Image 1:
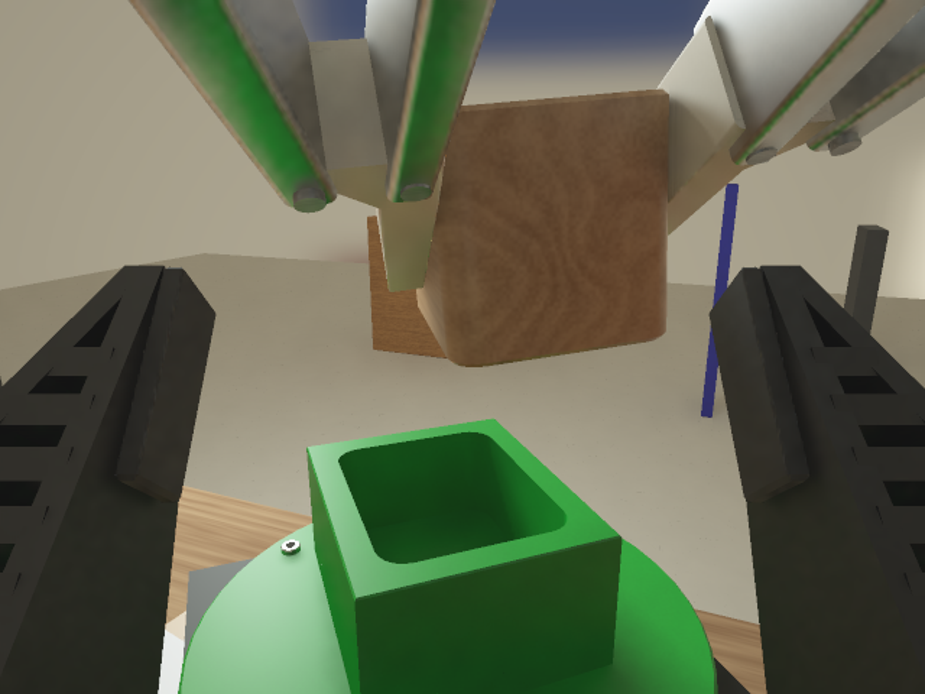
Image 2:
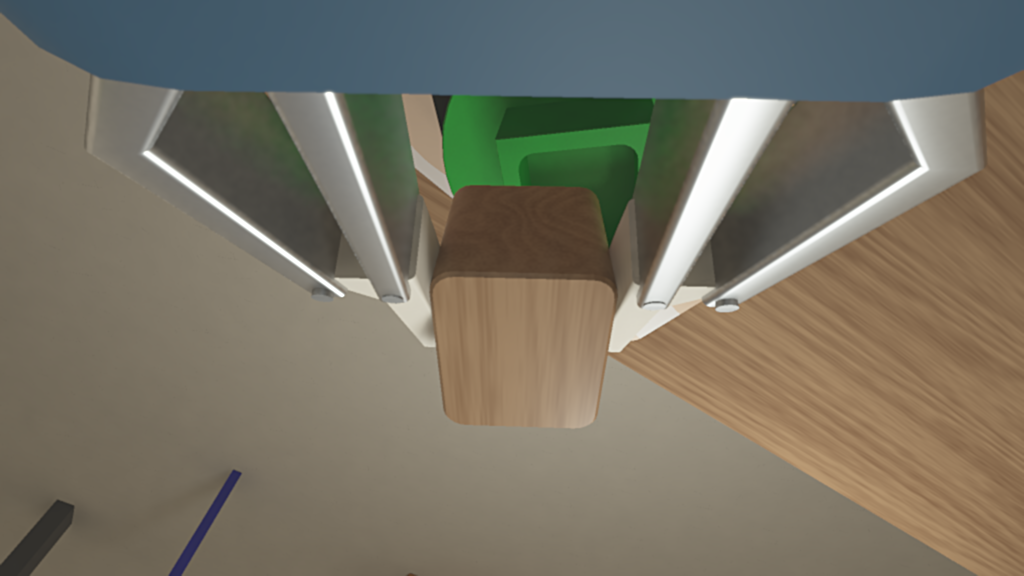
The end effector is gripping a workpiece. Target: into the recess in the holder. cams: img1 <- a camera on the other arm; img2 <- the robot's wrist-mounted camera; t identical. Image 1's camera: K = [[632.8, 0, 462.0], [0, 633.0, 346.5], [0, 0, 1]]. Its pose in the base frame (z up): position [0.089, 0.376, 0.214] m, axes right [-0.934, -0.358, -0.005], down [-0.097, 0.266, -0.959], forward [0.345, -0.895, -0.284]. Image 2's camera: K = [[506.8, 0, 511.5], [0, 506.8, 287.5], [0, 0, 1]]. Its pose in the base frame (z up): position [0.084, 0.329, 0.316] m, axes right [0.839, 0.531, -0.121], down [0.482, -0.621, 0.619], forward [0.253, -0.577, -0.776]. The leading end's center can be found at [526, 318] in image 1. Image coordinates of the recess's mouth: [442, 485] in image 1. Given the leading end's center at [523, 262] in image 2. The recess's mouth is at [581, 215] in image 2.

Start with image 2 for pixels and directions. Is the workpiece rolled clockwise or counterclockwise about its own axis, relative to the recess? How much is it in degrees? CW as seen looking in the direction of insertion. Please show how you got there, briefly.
Across its leading end, its midline runs from [459, 260] to [588, 263]
Matched to the recess, that would run from [461, 269] to [588, 254]
So it's rolled about 9° clockwise
=> 9 degrees clockwise
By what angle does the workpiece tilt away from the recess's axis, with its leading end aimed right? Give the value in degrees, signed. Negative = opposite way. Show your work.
Leading end at [523, 262]
30 mm back along its center line: [522, 321]
If it were straight, that would be at [513, 322]
The difference has a component of 9.1 px right
At about 3.46 px/mm, that's 9.1 / 3.46 = 2.6 mm
Its back end leans asin(2.6 / 30) = 5° that way, so its leading end points left
=> -5
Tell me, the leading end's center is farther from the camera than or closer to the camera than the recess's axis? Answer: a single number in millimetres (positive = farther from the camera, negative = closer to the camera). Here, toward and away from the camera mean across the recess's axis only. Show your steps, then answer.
Image 2: leading end at [523, 262], recess at [581, 215]
Image 1: leading end at [526, 318], recess at [442, 485]
Let g be the gap along the axis, d the offset away from image 2's camera, and s the offset to the right in image 2
s ≈ -19.3 mm
In image 2 it looks 15.5 mm out along the axis: 0.5 g + 0.86 d + 0.08 s = 15.5
In image 1 it looks 37.2 mm out along the axis: 0.88 g + 0.48 d - 0.06 s = 37.2
Solving: g = 44.1 mm, d = -5.8 mm
=> -5.8
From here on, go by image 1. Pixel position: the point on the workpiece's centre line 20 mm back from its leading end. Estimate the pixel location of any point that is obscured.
[521, 232]
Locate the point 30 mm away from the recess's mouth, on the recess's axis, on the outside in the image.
[441, 374]
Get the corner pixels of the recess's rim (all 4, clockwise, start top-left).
[334, 452], [482, 429], [578, 525], [381, 570]
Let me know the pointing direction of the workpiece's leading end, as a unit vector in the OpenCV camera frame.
[0.09, 0.95, 0.31]
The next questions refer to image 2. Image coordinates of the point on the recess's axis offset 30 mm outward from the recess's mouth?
[580, 257]
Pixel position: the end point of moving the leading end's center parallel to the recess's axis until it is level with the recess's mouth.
[535, 198]
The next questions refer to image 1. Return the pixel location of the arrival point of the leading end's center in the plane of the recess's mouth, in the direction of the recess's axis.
[522, 490]
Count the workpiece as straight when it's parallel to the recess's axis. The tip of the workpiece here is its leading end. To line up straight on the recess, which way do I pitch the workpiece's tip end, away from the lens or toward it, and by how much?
Toward the lens, 2°
